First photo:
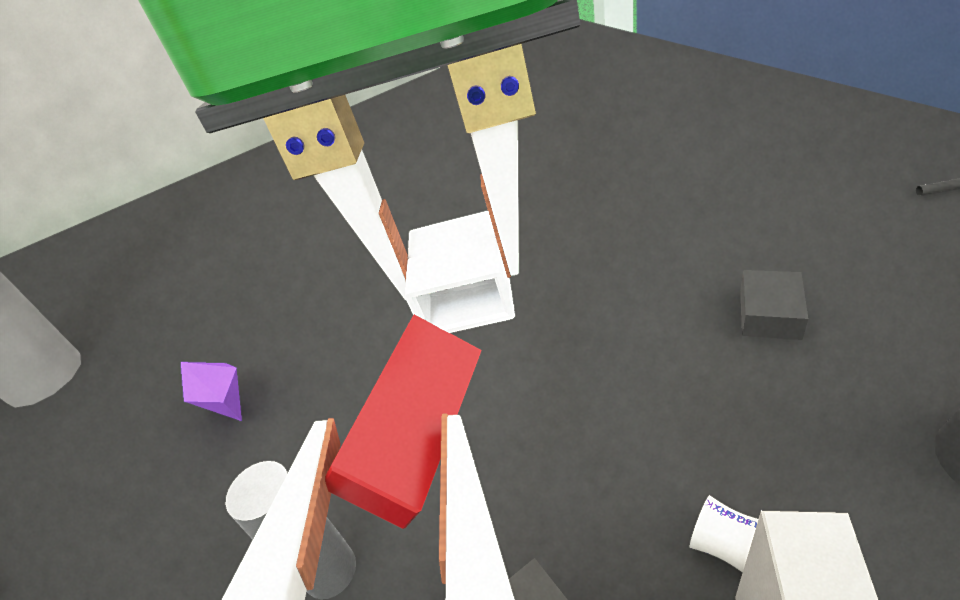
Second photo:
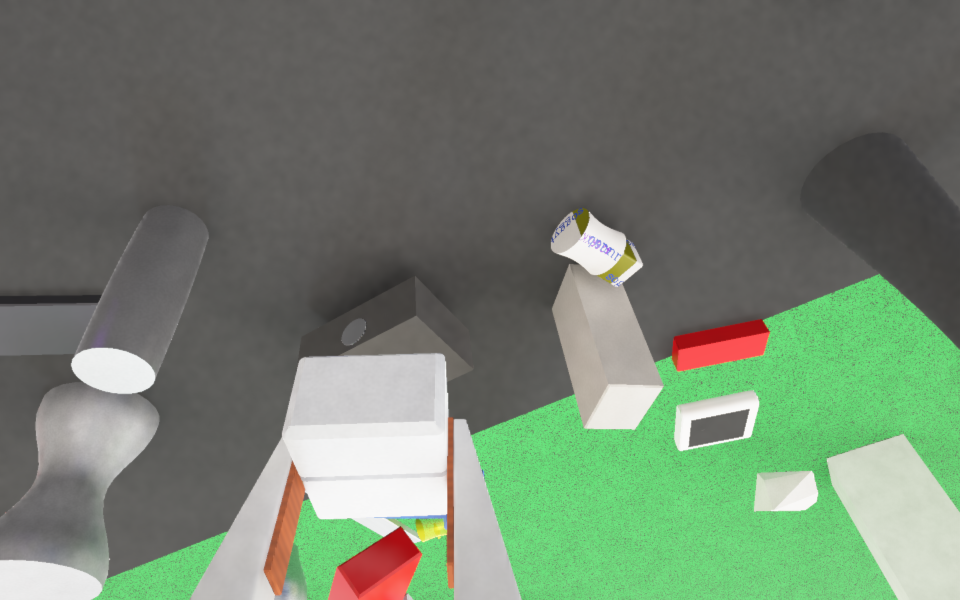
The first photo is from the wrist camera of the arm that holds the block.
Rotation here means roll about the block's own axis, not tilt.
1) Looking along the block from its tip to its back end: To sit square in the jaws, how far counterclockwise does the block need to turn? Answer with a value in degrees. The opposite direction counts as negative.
-27
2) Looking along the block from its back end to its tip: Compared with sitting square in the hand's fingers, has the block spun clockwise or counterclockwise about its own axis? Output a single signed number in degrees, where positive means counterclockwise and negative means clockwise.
-27
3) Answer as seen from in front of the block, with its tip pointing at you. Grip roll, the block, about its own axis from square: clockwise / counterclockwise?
counterclockwise
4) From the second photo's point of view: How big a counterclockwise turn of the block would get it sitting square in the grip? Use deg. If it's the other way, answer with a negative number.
-27
